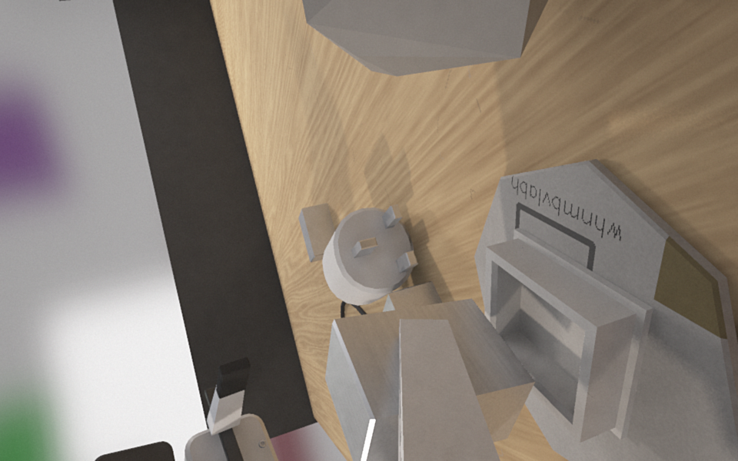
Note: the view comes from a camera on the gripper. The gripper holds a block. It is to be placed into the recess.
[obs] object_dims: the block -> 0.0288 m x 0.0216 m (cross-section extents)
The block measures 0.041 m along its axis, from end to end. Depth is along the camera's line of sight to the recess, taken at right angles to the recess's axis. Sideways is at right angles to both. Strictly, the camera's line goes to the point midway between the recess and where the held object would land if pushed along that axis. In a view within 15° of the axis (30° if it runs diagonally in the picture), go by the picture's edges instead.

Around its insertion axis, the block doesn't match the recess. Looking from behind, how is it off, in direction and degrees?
Clockwise by 11.3°
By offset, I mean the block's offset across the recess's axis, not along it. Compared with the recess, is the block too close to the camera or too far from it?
Too far
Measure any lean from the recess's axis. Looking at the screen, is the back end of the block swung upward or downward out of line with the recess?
upward
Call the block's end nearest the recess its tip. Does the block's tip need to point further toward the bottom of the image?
No
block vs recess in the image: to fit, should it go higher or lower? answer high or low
high
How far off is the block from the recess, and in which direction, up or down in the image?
3.6 mm down
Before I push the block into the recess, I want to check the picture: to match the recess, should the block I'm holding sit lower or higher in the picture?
higher
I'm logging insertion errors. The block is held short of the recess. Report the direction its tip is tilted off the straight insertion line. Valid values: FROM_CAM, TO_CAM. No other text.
FROM_CAM
